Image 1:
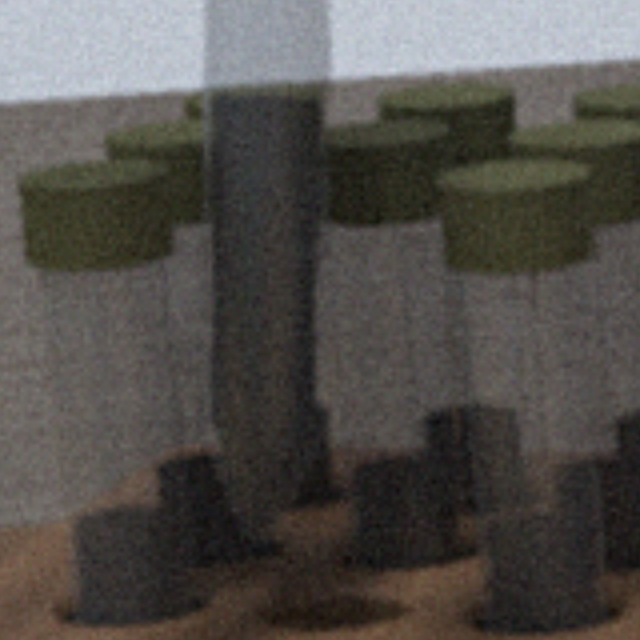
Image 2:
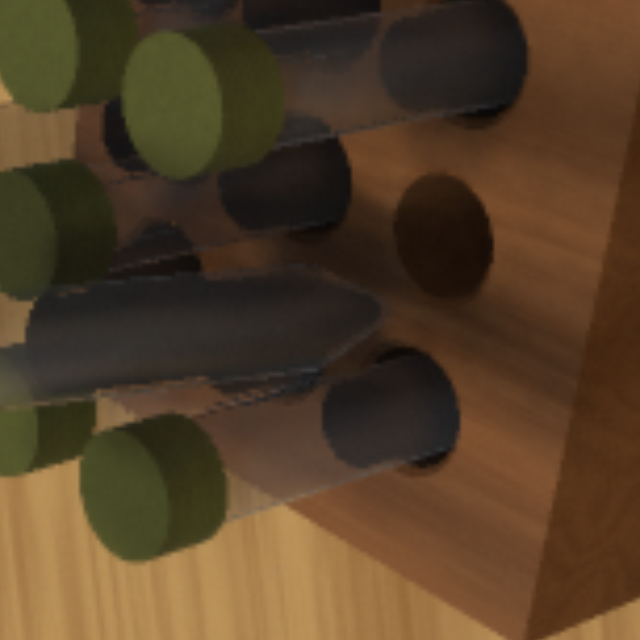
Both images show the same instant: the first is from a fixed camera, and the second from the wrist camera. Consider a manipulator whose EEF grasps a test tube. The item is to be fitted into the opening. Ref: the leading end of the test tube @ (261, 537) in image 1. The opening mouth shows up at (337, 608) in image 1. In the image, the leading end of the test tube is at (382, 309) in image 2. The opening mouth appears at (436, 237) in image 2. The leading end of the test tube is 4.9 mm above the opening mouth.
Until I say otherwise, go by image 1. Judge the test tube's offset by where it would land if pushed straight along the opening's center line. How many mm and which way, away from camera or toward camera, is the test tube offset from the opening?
2 mm away from the camera.
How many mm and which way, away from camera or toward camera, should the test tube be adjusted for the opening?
2 mm toward the camera.
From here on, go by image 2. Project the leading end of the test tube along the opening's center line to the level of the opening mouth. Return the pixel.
(424, 298)
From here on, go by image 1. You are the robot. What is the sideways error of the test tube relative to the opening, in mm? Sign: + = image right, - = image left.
-5 mm
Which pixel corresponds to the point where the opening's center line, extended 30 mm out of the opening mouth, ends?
(301, 178)
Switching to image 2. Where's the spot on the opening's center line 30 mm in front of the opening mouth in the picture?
(148, 307)
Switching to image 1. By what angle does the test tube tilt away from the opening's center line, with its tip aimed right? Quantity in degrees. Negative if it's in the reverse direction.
-6
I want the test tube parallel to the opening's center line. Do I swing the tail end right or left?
Left
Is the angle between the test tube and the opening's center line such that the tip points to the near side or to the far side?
Near side
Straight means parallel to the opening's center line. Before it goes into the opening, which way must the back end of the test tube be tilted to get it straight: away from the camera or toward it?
The back end must be tilted 7° toward the camera.
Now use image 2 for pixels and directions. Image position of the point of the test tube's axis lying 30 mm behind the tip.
(51, 345)
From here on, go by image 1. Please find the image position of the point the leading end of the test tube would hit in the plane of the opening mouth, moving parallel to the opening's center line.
(267, 606)
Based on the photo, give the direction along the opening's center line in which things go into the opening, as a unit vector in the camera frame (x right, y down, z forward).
[0.03, 0.96, 0.26]
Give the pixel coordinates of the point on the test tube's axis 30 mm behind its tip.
(266, 98)
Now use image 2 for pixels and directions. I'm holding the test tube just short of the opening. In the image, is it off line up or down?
down
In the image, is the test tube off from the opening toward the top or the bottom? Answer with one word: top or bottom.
bottom
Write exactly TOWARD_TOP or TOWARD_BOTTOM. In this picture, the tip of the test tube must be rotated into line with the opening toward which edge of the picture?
TOWARD_TOP
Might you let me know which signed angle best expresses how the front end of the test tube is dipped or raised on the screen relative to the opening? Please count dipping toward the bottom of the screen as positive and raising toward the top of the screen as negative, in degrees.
+7°
